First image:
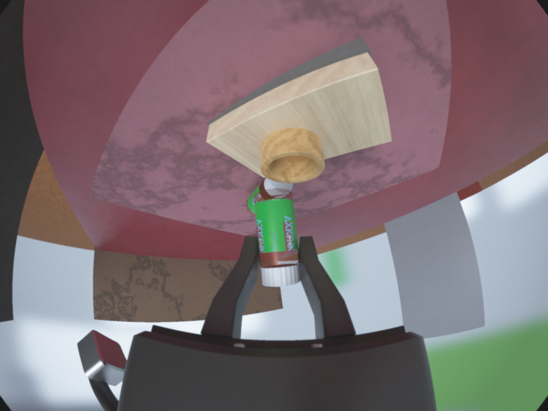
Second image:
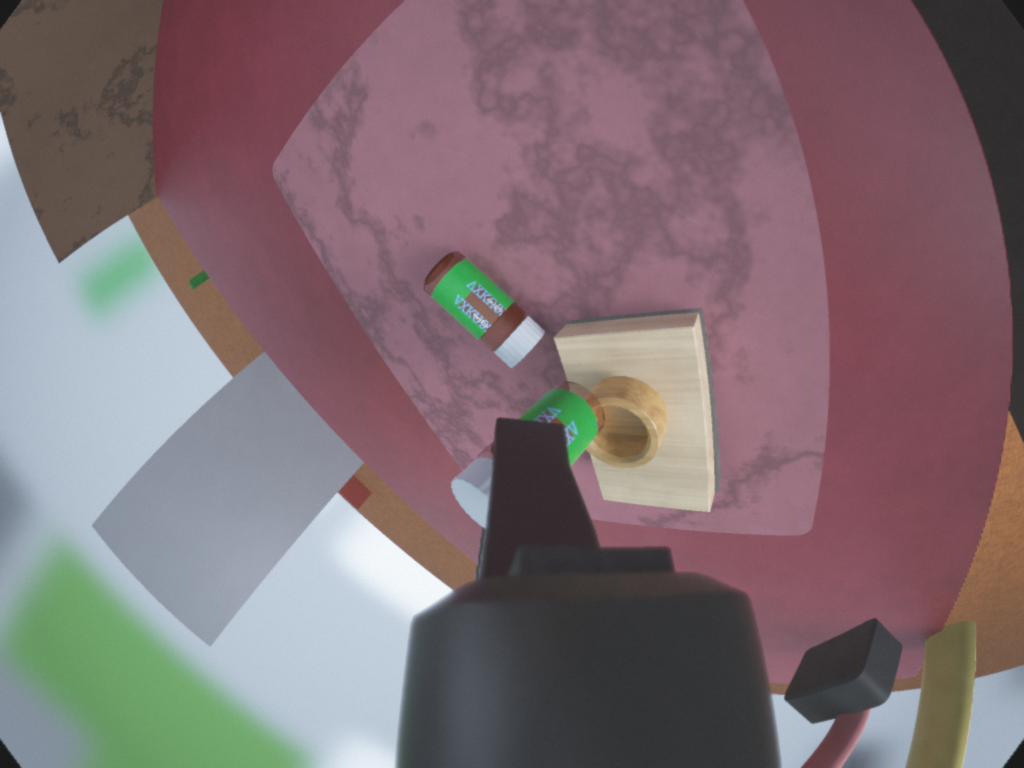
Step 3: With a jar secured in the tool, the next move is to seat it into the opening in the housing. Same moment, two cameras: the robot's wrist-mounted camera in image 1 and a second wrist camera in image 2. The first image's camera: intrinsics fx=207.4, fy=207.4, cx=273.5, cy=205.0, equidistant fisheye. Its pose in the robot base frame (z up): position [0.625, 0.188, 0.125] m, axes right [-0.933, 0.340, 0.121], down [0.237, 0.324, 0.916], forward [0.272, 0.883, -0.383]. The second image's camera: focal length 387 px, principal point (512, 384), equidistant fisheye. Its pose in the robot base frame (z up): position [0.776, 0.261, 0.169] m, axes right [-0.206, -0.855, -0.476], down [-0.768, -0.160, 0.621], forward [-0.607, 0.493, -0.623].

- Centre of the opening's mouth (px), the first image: (292, 169)
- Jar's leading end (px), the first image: (273, 193)
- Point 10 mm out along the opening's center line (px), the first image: (293, 183)
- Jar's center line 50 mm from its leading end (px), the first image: (279, 263)
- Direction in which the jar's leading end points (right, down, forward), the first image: [-0.09, -0.98, 0.20]
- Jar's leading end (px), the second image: (579, 406)
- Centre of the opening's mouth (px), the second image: (615, 435)
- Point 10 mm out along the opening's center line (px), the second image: (607, 449)
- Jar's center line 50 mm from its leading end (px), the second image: (503, 483)
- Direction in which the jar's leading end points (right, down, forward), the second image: [0.63, -0.51, 0.59]
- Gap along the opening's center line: 8.2 mm
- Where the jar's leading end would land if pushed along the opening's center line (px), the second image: (586, 396)
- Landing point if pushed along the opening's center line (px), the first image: (272, 182)
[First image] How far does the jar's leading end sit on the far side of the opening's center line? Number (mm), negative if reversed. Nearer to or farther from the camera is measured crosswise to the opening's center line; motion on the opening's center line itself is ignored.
+18.5
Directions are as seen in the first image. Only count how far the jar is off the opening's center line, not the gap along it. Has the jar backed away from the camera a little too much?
Yes
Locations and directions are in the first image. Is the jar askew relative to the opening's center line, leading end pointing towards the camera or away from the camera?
Towards
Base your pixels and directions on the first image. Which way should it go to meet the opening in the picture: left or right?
Right
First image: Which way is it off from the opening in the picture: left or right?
Left
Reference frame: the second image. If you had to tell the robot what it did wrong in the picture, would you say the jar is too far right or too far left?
I'd say it's too far left.
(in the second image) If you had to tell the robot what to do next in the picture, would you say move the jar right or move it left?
I'd say move it right.
